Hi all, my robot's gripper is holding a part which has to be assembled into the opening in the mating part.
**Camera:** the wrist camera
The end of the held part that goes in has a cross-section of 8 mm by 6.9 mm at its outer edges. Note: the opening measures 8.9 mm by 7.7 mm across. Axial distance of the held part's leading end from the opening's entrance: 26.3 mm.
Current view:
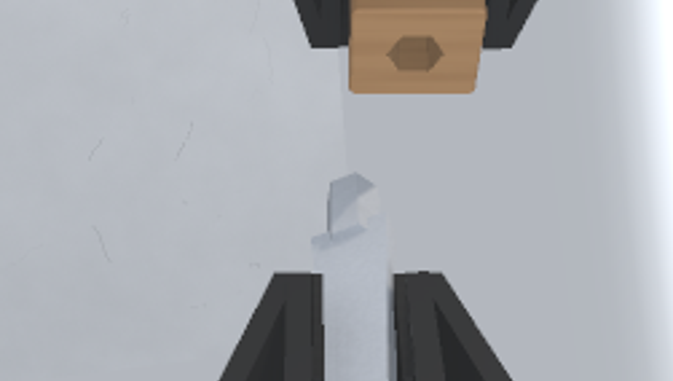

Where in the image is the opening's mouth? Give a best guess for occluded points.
(415, 55)

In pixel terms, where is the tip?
(352, 194)

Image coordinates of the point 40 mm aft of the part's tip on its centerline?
(359, 370)

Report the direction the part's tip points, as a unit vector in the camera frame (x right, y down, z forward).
[0.04, -0.61, 0.80]

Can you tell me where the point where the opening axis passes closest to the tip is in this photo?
(420, 190)

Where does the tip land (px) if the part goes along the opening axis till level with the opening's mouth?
(351, 59)

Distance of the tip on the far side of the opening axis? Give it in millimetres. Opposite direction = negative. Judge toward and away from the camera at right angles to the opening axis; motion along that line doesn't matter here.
+0.4

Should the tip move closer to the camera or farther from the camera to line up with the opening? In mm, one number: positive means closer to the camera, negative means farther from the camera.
+0.4

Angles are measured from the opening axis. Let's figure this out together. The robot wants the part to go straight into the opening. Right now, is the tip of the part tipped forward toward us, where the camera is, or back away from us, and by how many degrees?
Back away from us, 21 degrees.

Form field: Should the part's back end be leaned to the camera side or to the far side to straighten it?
The back end should be leaned 21° to the far side.

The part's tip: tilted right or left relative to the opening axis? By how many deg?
Left, 2 degrees

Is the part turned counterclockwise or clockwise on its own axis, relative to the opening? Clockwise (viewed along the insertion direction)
Counterclockwise

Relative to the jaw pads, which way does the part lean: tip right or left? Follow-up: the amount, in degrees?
0 degrees
